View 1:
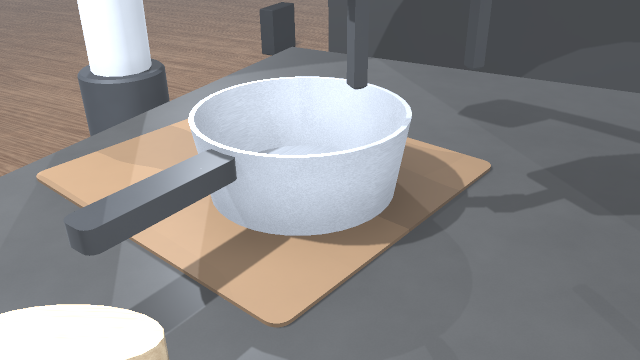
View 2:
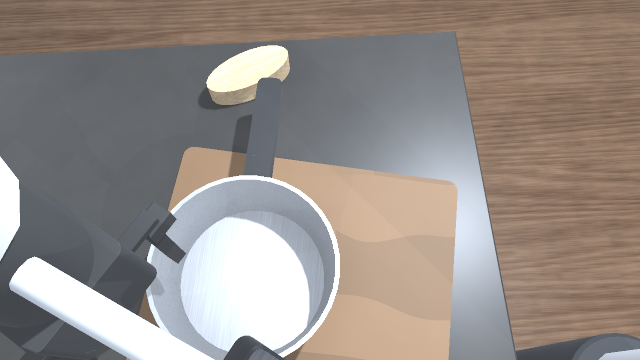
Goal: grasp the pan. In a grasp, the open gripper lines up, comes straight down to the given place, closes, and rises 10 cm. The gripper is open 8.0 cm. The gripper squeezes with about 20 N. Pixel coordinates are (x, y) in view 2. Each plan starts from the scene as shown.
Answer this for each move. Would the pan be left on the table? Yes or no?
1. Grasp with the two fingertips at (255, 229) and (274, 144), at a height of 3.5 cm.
Yes
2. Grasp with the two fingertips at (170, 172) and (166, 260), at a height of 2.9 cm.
Yes
